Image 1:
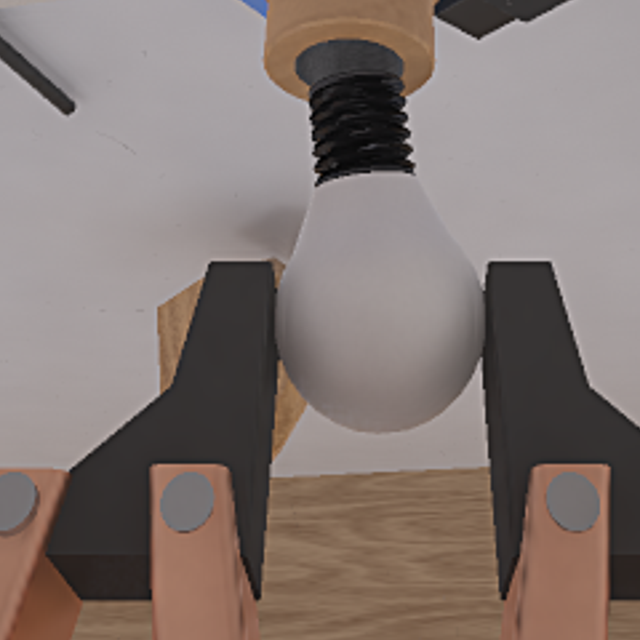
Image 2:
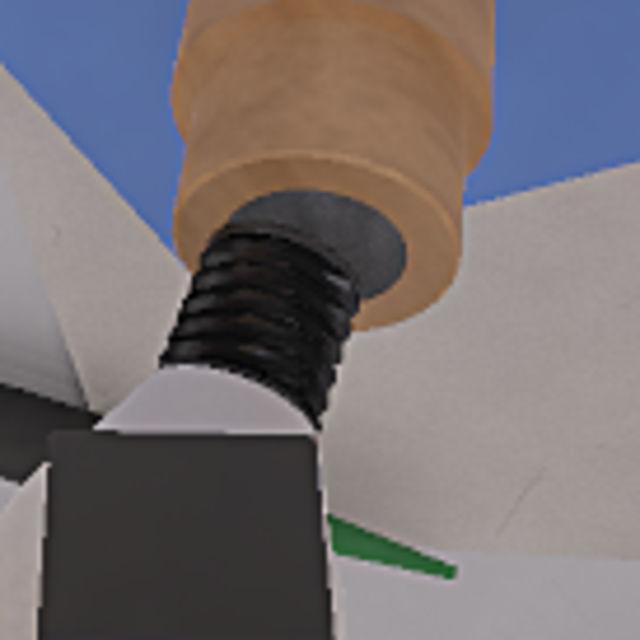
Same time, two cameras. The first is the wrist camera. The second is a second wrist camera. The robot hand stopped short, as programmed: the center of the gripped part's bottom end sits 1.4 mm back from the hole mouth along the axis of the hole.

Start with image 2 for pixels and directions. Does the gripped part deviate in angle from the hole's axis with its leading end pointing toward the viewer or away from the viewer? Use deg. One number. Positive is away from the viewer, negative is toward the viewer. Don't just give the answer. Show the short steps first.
If it were straight, the gripped part would be seen about 53° from end-on
It's seen about 60° from end-on
Its tail end leans 60 - 53 = 7° away from the viewer, so its leading end points toward the viewer
Final answer: -7
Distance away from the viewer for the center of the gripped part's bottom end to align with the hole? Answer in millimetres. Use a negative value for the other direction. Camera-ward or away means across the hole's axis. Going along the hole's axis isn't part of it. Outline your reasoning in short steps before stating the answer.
Image 2: leading end at (284, 267), hole at (314, 249)
Image 1: leading end at (355, 85), hole at (349, 68)
Let g be the gap along the axis, d the offset away from image 2's camera, and s the offset to the right in image 2
s ≈ -1.9 mm
In image 2 it looks 1.5 mm out along the axis: 0.79 g + 0.61 d + 0.01 s = 1.5
In image 1 it looks 0.8 mm across the axis (right is positive): 1.0 d - 0.05 s = 0.8
Solving: g = 1.4 mm, d = 0.7 mm
Final answer: -0.7
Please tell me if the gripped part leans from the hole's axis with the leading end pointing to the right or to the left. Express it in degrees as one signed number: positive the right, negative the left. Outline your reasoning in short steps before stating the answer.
Leading end at (284, 267)
10 mm back along its center line: (240, 390)
If it were straight, that would be at (269, 388)
The difference has a component of 28.8 px to the left
At about 14.99 px/mm, that's 28.8 / 14.99 = 1.9 mm
Its tail end leans asin(1.9 / 10) = 11° that way, so its leading end points to the right
Final answer: 11
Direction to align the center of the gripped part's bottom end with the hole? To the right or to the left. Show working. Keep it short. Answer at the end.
Leading end at (284, 267), hole at (314, 249)
Gap along the axis ≈ 1.4 mm
Pushed straight in, it lands at (286, 252)
Its miss has a component of 26.7 px to the left
Scale that way ≈ 14.1 px/mm
Offset = 26.7 / 14.1 = 1.9 mm
Final answer: Right
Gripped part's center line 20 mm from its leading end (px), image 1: (374, 257)
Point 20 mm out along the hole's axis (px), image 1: (345, 230)
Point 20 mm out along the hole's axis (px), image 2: (284, 504)
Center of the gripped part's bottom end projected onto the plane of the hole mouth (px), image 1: (355, 76)
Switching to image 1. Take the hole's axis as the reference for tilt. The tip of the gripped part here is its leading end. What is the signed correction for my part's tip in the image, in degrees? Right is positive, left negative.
7°
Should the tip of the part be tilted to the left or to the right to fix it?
The tip should be tilted to the right.
